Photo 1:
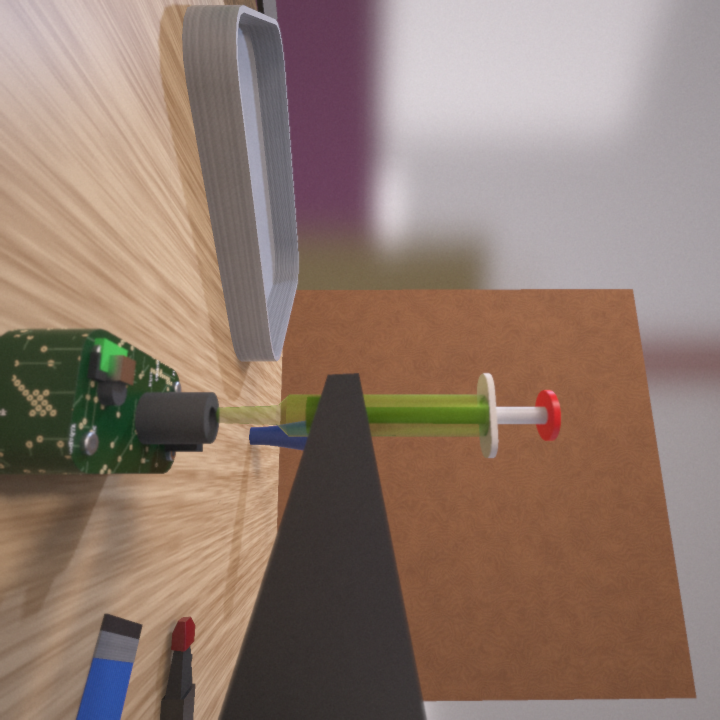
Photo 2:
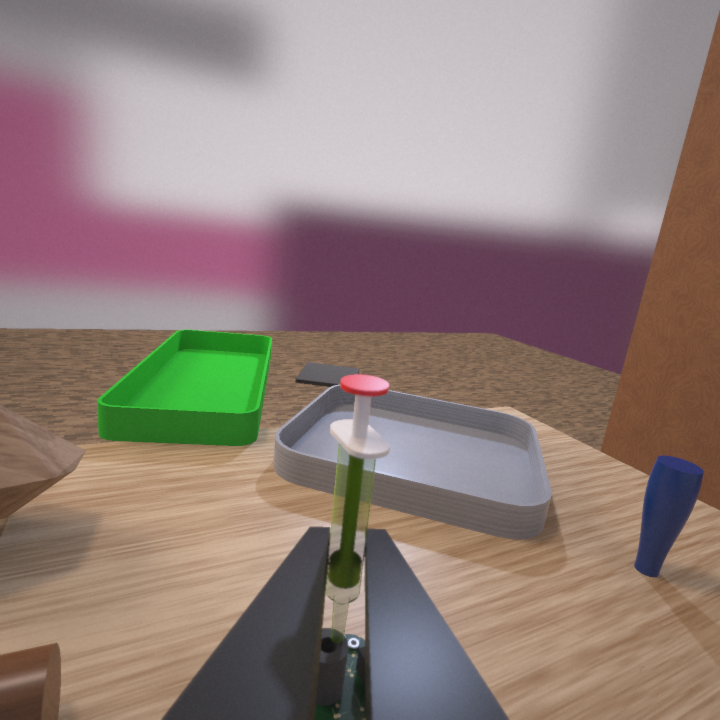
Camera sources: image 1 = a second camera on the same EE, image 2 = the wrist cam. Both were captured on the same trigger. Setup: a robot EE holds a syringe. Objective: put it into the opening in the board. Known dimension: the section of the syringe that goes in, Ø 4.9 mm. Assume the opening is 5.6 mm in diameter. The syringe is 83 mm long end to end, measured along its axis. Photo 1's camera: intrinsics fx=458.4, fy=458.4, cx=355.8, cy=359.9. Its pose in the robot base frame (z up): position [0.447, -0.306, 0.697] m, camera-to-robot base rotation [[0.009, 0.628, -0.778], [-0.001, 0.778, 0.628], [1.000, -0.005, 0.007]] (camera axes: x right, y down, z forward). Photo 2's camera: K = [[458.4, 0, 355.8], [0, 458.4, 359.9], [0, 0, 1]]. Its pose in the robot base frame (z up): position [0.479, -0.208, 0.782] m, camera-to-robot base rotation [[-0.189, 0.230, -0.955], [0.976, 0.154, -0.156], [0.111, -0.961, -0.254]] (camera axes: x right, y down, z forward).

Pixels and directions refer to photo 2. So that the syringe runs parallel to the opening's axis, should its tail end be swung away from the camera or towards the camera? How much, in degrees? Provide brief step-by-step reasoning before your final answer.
If it were straight, the syringe would be seen about 44° from end-on
It's seen about 43° from end-on
Its tail end leans 44 - 43 = 1° towards the camera, so its leading end points away from the camera
Answer: 1 degree away
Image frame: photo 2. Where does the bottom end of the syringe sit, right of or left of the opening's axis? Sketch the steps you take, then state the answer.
Leading end at (337, 637), opening at (327, 644)
Gap along the axis ≈ 0.5 mm
Pushed straight in, it lands at (337, 638)
Its miss has a component of 8.4 px right
Scale that way ≈ 3.27 px/mm
Offset = 8.4 / 3.27 = 2.6 mm
Answer: Right
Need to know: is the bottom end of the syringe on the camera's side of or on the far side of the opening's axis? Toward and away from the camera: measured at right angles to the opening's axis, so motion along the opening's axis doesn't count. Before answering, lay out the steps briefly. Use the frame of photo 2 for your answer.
Photo 2: leading end at (337, 637), opening at (327, 644)
Photo 1: leading end at (218, 415), opening at (212, 417)
Let g be the gap along the axis, d the offset away from photo 2's camera, and s the offset to the right in photo 2
s ≈ 2.6 mm
In photo 2 it looks 2.3 mm out along the axis: 0.69 g + 0.73 d - 0.01 s = 2.3
In photo 1 it looks 1.6 mm out along the axis: 0.96 g + 0.17 d + 0.24 s = 1.6
Solving: g = 0.5 mm, d = 2.7 mm
Answer: Far side
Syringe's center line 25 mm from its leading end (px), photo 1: (317, 415)
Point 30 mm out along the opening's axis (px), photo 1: (335, 416)
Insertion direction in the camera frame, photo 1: [-1.00, 0.01, -0.01]
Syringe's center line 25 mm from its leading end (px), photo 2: (344, 569)
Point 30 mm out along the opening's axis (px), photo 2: (337, 560)
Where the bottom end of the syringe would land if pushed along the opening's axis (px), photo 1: (216, 415)
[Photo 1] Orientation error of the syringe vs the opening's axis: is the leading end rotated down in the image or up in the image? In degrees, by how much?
0 degrees
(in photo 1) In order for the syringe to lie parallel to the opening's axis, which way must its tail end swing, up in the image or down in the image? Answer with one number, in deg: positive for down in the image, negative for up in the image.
0
